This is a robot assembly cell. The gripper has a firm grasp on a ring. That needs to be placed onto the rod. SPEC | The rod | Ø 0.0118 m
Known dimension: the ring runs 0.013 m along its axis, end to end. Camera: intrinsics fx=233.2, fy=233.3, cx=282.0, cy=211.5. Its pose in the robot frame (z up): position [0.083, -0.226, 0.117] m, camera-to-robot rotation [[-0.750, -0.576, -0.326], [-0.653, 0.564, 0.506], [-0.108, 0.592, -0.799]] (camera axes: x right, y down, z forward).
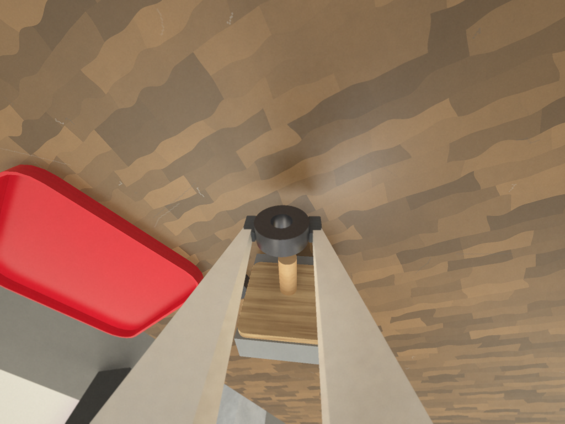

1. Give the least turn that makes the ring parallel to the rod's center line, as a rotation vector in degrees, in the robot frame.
[0, 0, 0]
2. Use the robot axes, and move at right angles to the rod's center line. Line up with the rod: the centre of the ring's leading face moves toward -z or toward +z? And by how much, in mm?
0.8 mm -z
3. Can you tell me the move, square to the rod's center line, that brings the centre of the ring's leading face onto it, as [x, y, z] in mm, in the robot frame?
[-1.8, -1.7, -0.8]
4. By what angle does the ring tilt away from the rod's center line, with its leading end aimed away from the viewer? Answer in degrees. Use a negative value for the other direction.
0
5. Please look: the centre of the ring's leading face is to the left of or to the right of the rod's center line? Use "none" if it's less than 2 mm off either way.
left
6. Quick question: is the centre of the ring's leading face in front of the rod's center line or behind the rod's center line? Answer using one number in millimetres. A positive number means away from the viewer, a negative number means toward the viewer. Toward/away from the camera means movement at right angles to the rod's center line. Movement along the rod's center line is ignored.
-0.5
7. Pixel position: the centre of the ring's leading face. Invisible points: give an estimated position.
[282, 237]
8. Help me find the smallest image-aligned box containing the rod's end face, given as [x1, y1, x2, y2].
[277, 250, 296, 264]
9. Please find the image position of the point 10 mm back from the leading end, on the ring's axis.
[281, 224]
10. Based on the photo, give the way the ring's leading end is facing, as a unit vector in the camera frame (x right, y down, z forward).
[0.03, 0.81, 0.59]
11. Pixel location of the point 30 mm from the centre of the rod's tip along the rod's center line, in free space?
[286, 219]
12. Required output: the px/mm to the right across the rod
1.6
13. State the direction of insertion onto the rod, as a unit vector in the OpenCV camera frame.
[0.03, 0.81, 0.59]
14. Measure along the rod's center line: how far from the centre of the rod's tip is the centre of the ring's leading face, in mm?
17.0 mm
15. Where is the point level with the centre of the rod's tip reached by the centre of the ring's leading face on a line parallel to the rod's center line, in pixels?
[283, 258]
